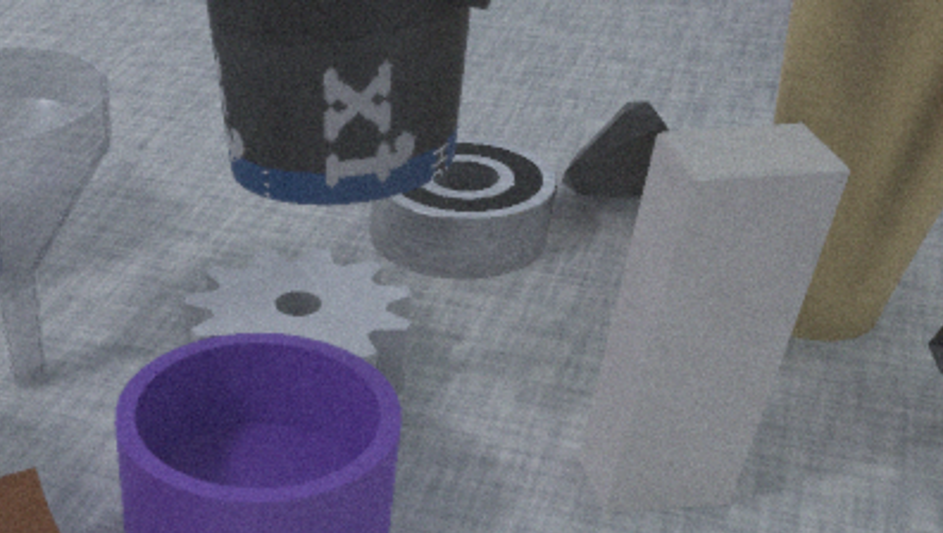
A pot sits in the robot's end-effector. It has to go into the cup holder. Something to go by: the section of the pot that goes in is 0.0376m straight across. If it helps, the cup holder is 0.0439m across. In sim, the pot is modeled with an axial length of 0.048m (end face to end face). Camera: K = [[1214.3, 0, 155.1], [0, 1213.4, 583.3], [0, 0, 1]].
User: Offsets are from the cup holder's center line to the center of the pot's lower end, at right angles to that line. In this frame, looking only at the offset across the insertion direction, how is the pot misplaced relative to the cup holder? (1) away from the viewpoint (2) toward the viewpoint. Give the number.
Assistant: 1

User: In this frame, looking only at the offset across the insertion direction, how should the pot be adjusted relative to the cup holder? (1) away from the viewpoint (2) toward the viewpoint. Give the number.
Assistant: 2

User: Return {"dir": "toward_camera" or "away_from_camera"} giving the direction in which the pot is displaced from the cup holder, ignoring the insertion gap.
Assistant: {"dir": "away_from_camera"}

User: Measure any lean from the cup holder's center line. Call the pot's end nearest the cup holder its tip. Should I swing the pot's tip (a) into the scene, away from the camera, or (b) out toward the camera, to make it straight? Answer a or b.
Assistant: a

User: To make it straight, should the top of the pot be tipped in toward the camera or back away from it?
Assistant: It should be tipped 2.5 degrees in toward the camera.

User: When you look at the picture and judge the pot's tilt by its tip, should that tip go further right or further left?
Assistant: The tip should go further left.

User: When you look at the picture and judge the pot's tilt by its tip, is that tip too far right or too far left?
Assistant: The tip is too far right.

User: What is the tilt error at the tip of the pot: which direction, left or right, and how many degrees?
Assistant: Right, 4.3°

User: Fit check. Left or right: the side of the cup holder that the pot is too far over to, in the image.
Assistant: Right

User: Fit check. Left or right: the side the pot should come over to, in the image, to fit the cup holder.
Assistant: Left
